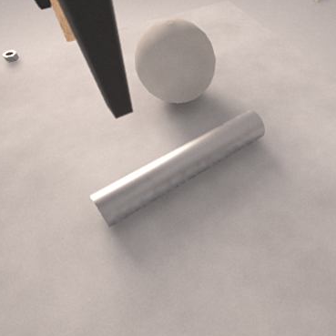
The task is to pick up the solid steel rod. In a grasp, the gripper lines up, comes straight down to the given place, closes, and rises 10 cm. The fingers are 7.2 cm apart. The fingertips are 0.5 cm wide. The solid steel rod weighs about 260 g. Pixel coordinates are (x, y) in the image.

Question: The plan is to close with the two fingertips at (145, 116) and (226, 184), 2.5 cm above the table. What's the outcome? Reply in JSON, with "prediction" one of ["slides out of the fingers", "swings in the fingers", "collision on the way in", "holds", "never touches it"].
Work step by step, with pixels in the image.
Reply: Way in: clear.
Between the pads: nothing. They close 0.5 cm short of it.
Answer: {"prediction": "never touches it"}
